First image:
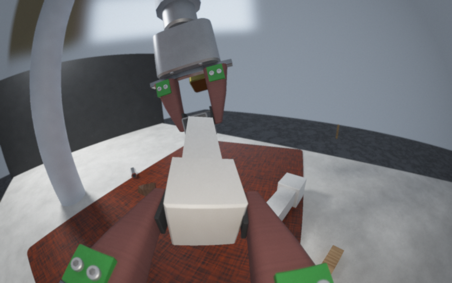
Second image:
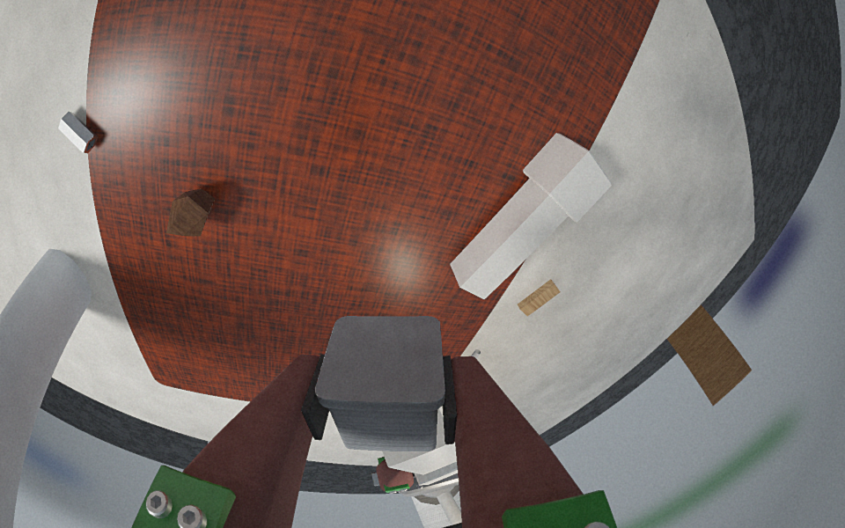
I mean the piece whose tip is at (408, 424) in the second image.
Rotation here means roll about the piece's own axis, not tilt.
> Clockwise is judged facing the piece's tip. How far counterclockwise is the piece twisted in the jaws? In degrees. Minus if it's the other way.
7
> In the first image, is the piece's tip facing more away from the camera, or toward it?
away
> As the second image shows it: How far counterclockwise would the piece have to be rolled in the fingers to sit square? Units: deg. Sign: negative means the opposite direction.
-7
